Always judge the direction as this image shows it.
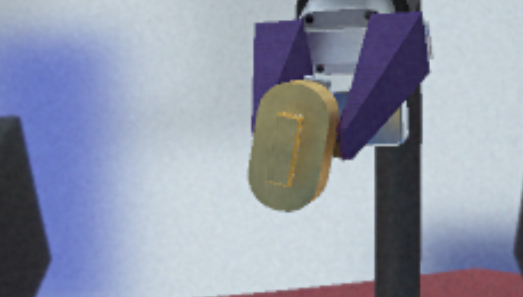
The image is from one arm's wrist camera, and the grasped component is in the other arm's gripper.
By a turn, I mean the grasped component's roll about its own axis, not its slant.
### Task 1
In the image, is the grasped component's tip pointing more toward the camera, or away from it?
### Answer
Toward

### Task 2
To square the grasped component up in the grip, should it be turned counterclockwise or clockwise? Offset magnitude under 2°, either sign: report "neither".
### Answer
Counterclockwise
